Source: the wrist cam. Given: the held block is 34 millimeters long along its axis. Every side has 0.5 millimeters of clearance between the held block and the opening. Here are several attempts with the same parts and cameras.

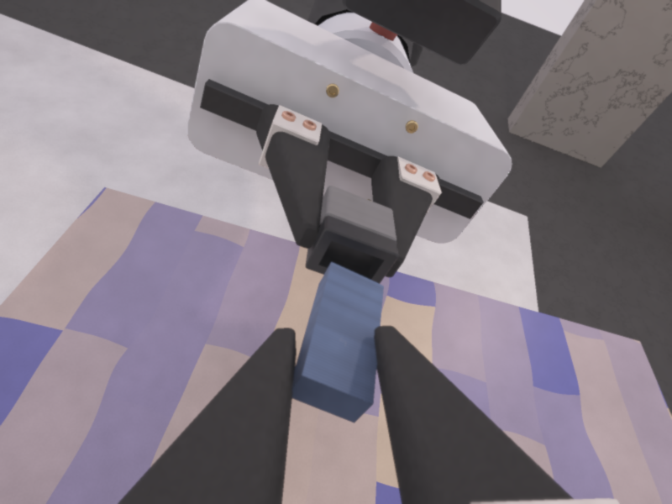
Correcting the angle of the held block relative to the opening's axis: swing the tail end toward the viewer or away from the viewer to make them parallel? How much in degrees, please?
2° away

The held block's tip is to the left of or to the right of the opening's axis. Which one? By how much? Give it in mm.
0.0 mm

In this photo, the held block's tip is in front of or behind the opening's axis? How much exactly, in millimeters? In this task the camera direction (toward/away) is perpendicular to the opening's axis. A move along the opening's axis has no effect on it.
0.1 mm behind

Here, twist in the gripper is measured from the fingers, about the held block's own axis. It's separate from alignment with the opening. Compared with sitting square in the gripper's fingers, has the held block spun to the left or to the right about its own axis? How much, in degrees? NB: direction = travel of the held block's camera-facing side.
24° right

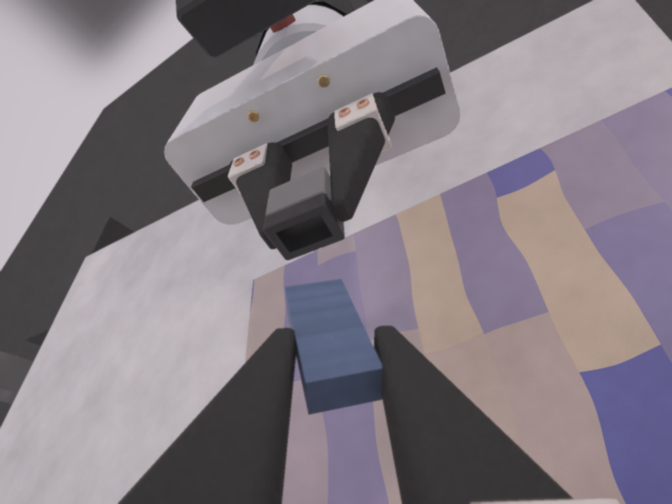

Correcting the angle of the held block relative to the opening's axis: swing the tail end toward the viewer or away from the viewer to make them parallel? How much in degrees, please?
15° away

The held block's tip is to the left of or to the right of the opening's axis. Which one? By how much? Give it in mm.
3.4 mm right

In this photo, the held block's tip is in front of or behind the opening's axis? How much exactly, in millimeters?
1.6 mm in front

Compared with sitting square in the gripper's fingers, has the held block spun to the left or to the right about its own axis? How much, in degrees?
1° left

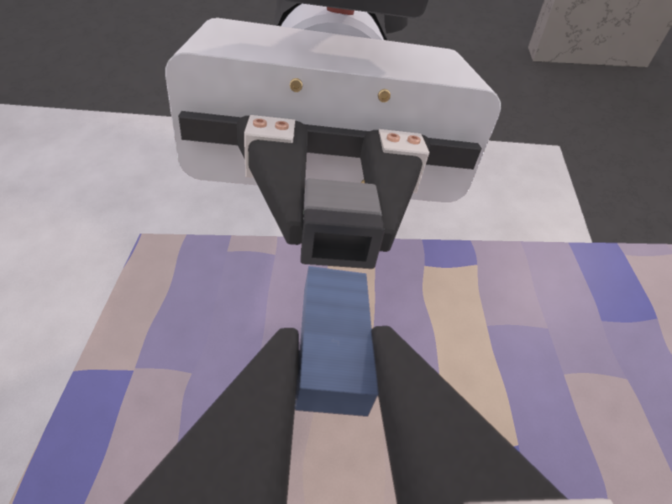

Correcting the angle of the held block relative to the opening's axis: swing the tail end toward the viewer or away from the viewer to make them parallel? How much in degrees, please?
1° away

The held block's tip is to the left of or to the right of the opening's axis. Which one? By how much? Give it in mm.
2.2 mm left

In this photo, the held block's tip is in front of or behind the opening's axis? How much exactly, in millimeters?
1.0 mm behind

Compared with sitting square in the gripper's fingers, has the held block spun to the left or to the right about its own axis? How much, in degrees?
10° right

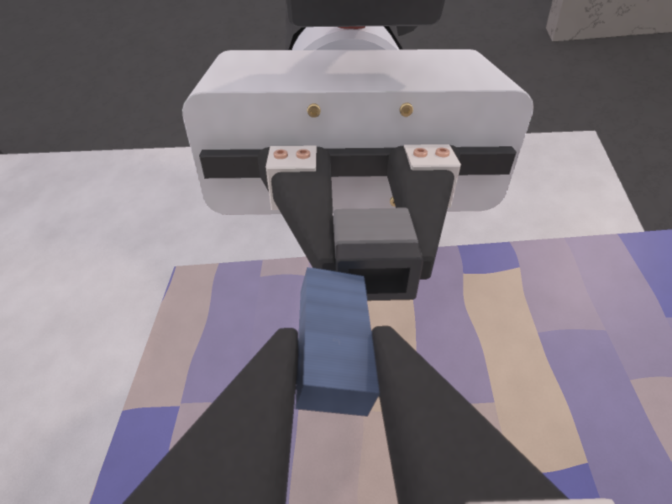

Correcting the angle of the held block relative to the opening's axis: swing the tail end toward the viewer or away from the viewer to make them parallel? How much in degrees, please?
2° away

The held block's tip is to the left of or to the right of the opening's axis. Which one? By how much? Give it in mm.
12.2 mm left

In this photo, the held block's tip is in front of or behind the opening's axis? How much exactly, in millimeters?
1.5 mm in front

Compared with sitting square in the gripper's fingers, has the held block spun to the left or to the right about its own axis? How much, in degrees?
14° right

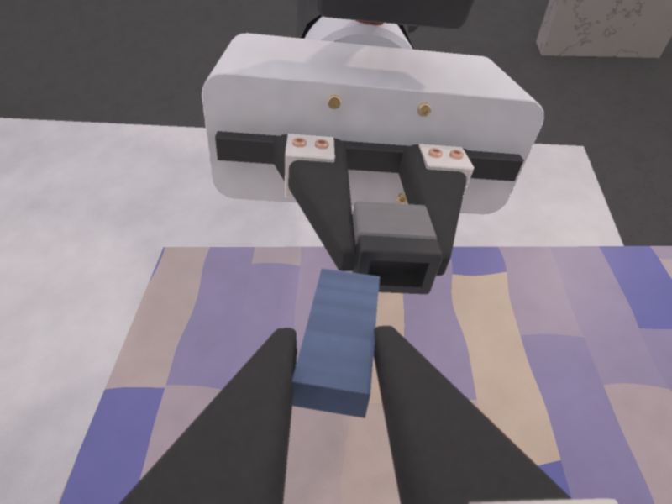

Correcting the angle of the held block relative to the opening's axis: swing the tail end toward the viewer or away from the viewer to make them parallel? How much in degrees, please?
5° away

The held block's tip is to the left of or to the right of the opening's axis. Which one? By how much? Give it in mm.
13.0 mm left

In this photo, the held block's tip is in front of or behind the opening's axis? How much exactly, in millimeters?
3.2 mm in front

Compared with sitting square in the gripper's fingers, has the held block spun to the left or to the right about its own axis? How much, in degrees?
4° right

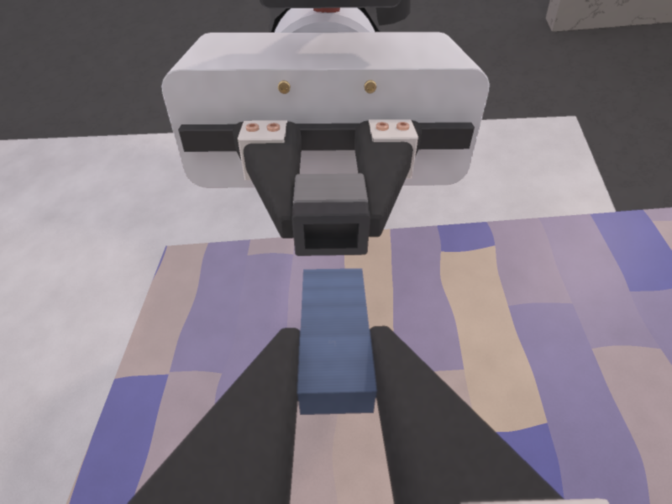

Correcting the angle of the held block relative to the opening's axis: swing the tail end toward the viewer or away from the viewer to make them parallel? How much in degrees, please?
0°

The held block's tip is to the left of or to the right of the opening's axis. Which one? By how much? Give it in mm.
0.0 mm

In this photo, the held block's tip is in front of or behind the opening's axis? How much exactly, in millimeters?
0.0 mm

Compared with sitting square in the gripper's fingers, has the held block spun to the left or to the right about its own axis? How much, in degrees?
0°

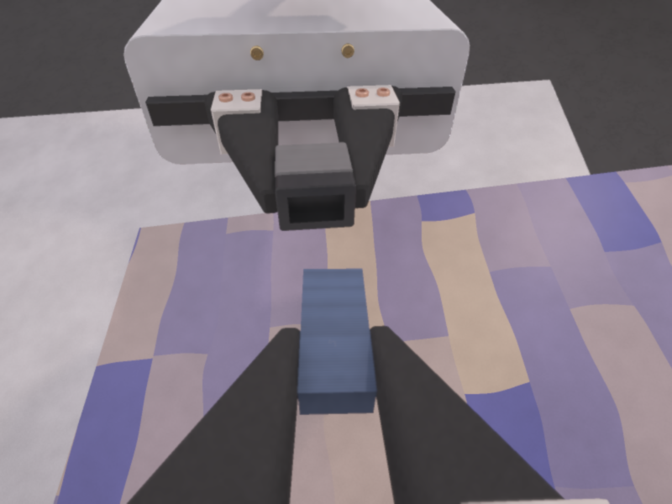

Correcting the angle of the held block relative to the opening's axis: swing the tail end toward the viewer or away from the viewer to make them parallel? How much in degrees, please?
4° away

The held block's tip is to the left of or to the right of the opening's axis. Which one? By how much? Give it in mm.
2.1 mm right

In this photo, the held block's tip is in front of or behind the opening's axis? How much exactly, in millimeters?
7.1 mm behind

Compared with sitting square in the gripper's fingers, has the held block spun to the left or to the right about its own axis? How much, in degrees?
1° right

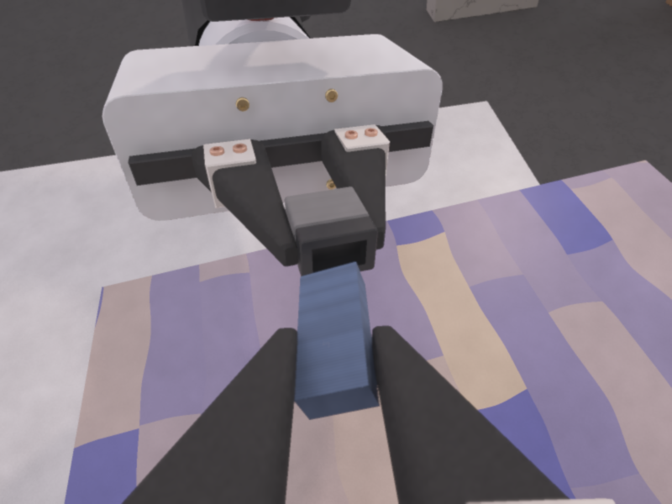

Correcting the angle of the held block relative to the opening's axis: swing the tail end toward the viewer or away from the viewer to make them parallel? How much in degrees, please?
4° away

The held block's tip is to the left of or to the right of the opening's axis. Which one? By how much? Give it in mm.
4.1 mm left

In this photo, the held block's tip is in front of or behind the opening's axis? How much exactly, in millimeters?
2.9 mm in front

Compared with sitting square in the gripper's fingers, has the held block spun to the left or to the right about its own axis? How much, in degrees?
19° left
